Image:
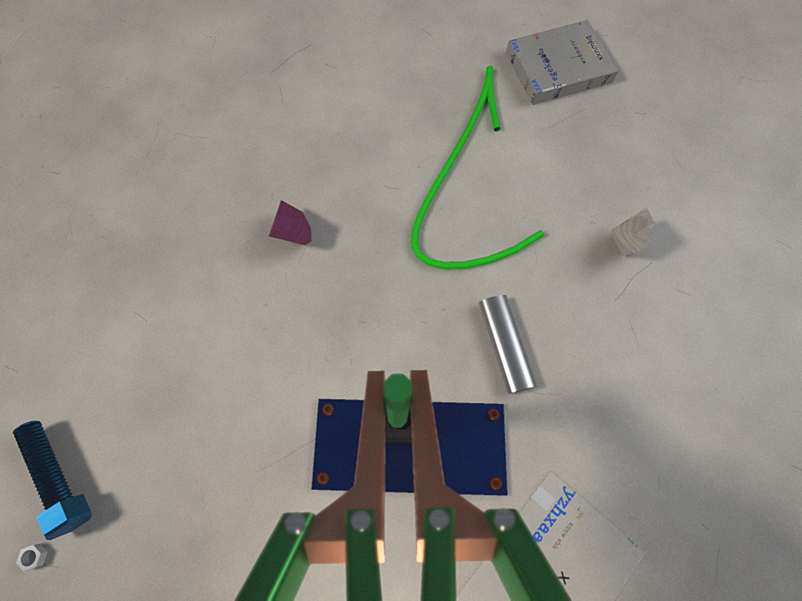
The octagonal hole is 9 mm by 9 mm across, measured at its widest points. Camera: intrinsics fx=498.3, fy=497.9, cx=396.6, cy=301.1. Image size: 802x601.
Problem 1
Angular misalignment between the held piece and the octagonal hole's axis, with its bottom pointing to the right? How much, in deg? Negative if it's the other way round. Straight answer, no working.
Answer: 0
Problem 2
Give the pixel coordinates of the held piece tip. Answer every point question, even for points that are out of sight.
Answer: [397, 418]
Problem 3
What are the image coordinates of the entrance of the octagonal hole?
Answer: [402, 419]
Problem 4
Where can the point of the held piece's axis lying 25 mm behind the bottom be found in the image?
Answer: [397, 411]
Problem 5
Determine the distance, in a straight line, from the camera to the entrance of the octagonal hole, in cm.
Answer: 22.8 cm
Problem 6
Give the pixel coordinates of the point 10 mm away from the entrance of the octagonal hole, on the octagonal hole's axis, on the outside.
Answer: [402, 416]
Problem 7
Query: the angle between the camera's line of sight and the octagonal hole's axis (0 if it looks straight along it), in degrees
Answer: 6 degrees
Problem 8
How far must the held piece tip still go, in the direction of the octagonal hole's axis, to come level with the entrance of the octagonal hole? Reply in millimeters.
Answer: Hard to tell when looking along the axis: probably 0 to 18 mm. A side view would help.
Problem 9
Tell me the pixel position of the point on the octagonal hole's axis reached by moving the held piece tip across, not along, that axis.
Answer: [402, 418]
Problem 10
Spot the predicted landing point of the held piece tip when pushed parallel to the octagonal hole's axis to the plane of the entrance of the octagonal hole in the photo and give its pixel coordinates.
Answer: [397, 419]
